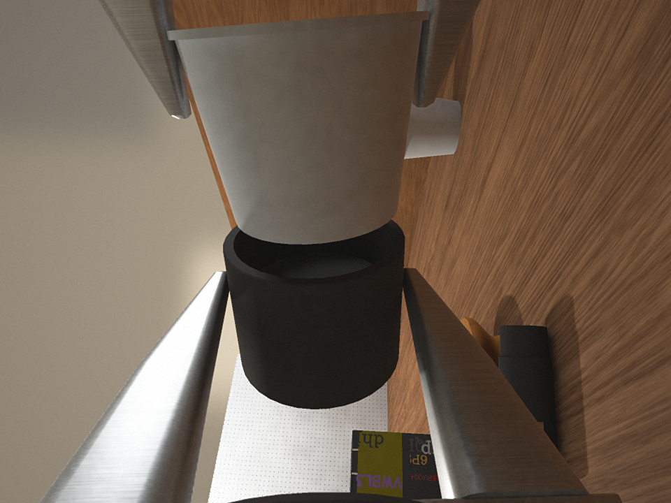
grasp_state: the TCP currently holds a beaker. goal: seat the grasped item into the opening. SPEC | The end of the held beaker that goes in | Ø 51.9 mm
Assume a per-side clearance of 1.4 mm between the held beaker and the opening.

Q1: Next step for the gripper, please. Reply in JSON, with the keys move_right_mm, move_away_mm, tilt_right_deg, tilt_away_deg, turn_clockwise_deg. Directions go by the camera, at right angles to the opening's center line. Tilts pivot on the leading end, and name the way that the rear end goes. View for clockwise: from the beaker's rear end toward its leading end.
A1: {"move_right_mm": -1.3, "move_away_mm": 3.7, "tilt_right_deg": 2, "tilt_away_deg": -1, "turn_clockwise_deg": 0}
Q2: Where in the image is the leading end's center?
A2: (316, 208)
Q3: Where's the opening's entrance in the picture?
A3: (314, 236)
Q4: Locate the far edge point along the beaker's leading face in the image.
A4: (315, 182)
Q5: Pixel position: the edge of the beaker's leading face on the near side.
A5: (318, 243)
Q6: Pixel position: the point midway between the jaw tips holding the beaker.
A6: (304, 110)
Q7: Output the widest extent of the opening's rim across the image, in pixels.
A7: 161
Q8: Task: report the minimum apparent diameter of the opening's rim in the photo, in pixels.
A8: 72
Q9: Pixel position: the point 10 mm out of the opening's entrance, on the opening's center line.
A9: (312, 209)
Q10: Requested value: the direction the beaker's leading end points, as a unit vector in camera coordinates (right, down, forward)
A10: [0.07, 0.89, 0.46]
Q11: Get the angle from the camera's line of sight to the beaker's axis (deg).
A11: 68
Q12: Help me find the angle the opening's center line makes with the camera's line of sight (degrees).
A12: 64
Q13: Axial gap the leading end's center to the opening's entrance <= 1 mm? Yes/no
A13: no
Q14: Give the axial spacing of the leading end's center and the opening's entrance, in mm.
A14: 12
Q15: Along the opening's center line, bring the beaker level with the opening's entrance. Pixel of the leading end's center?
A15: (318, 240)
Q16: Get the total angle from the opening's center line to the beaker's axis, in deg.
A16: 3
